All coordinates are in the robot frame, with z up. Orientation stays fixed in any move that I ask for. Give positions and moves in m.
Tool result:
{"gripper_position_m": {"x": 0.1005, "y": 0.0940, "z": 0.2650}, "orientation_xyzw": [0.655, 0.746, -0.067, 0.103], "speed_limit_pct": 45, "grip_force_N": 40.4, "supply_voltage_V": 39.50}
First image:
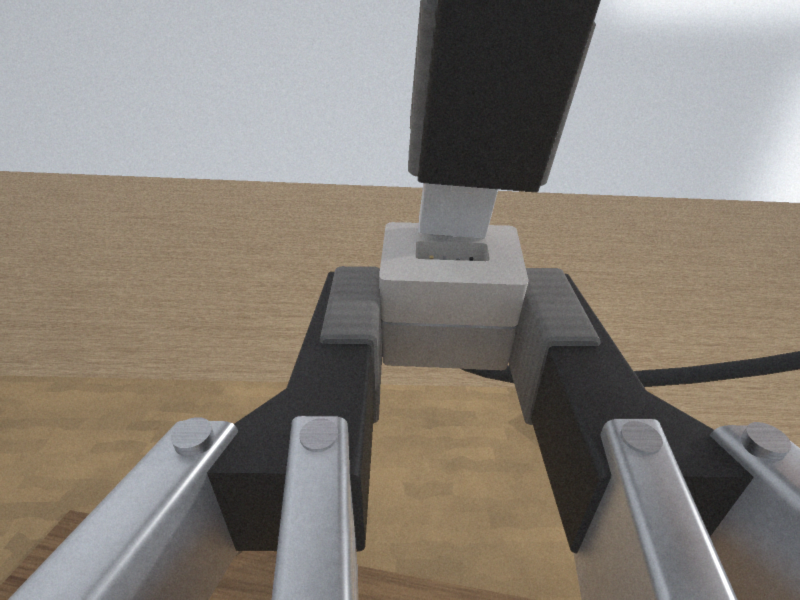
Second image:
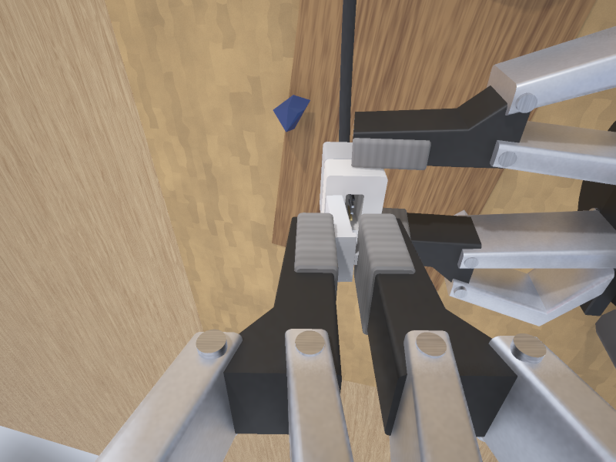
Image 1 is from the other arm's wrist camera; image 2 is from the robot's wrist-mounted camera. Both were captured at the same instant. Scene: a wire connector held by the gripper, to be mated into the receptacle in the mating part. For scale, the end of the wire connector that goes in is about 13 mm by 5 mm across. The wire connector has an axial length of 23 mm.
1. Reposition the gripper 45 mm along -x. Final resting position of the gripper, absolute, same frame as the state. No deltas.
{"x": 0.0555, "y": 0.0940, "z": 0.2650}
